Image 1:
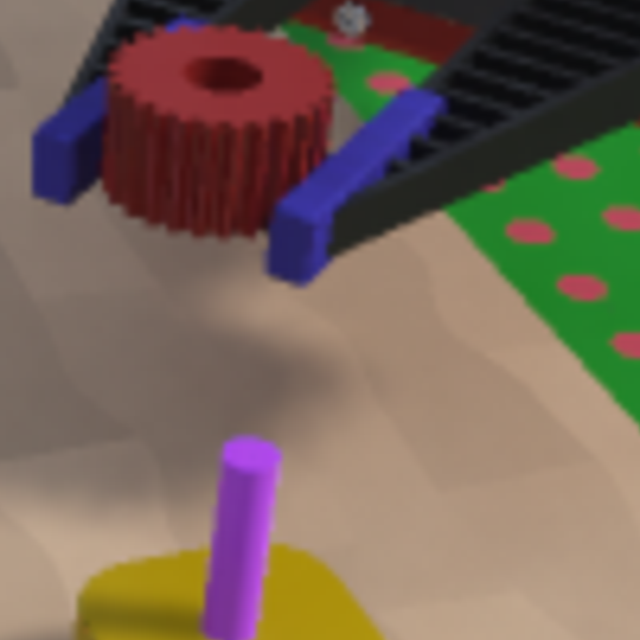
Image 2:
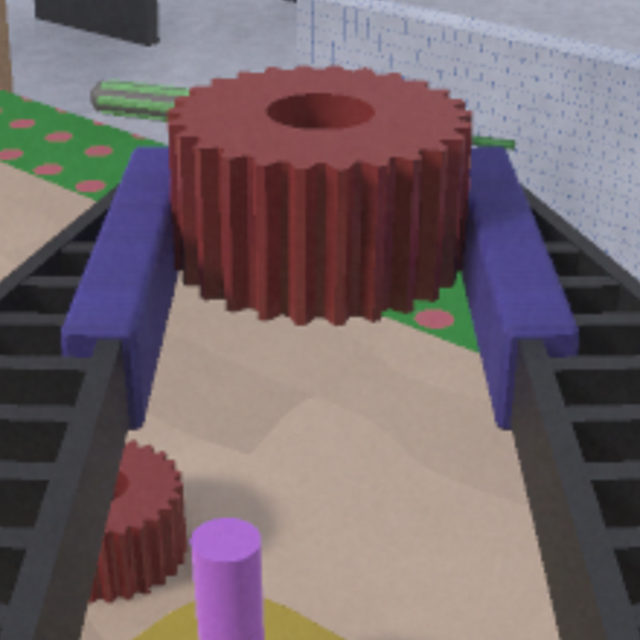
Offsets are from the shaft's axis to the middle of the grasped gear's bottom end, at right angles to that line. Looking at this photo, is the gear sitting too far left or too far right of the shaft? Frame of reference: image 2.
It's sitting too far right.
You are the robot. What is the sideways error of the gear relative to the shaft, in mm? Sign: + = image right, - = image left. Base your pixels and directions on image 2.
+9.7 mm
